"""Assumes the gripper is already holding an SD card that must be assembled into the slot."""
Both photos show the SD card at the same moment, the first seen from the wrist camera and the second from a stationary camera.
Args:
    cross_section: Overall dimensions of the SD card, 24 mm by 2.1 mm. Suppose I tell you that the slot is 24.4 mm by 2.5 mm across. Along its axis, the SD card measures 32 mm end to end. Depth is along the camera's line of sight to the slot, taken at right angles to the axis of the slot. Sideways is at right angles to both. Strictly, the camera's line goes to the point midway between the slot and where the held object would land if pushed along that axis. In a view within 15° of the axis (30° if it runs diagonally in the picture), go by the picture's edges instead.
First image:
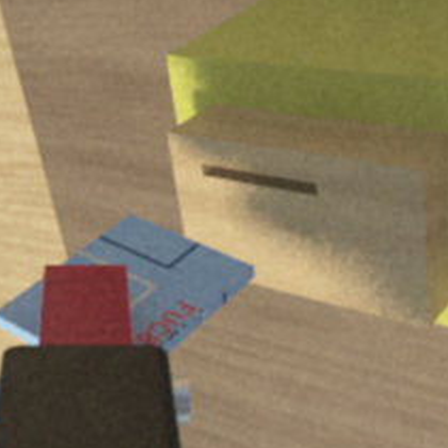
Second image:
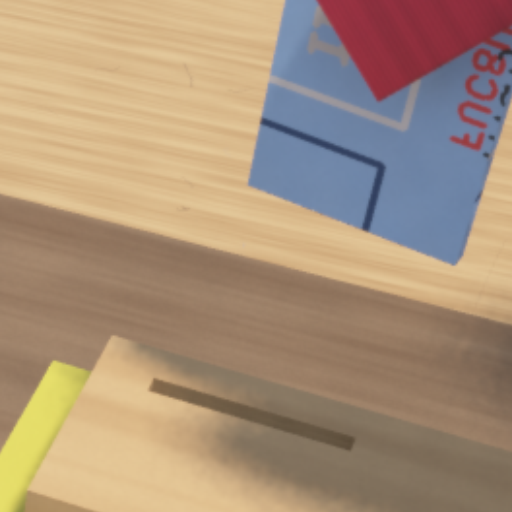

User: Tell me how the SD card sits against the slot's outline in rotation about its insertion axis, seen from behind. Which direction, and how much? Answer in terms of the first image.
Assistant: Clockwise, 10.3 degrees

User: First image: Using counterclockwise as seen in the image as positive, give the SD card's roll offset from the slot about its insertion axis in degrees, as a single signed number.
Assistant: -10.3

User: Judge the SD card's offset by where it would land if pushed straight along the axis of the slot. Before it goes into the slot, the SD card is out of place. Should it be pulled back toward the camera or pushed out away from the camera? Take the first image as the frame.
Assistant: Pushed out

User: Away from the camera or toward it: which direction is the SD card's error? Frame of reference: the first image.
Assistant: Toward the camera.
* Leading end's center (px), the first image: (190, 243)
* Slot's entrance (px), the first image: (256, 179)
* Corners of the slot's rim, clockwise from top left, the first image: (200, 163), (316, 183), (317, 196), (202, 175)
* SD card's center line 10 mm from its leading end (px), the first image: (151, 274)
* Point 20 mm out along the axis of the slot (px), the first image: (190, 231)
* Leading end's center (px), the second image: (353, 221)
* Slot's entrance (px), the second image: (250, 413)
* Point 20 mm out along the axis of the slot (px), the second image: (283, 273)
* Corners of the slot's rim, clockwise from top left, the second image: (153, 377), (356, 437), (350, 451), (147, 390)
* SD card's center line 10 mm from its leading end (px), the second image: (373, 139)
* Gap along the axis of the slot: 27 mm
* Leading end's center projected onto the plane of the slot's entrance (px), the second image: (303, 414)
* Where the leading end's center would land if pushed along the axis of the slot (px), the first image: (282, 170)
